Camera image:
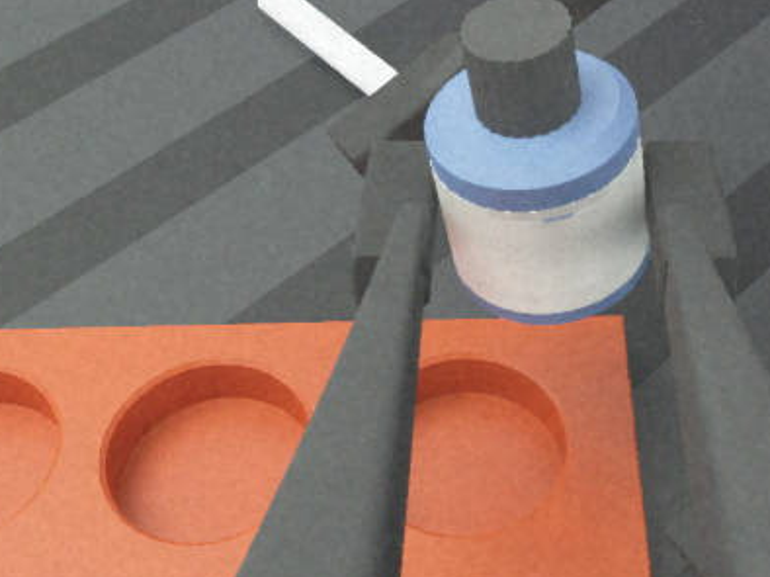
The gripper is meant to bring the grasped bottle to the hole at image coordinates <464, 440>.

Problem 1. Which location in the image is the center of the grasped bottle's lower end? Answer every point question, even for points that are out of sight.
[553, 259]
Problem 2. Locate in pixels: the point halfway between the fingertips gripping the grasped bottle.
[540, 165]
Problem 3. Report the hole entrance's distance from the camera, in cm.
21.0 cm
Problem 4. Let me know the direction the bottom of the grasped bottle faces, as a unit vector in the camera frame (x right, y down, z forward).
[0.14, 0.73, 0.67]
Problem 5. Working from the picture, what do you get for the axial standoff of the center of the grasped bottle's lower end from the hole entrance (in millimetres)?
33.3 mm
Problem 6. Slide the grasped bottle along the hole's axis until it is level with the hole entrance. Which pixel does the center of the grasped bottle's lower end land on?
[548, 394]
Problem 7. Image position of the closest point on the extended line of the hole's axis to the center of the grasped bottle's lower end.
[458, 306]
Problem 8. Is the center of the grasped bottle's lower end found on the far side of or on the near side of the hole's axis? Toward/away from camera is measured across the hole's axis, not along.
Far side
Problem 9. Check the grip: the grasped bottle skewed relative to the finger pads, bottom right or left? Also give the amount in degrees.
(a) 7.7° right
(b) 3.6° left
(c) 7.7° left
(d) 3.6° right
a
